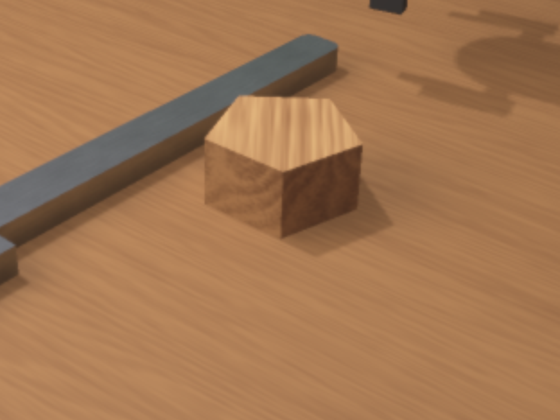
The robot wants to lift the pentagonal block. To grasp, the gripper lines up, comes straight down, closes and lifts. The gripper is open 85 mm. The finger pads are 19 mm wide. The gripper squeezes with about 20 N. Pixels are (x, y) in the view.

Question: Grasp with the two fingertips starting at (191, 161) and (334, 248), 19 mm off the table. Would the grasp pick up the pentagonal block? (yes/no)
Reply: no
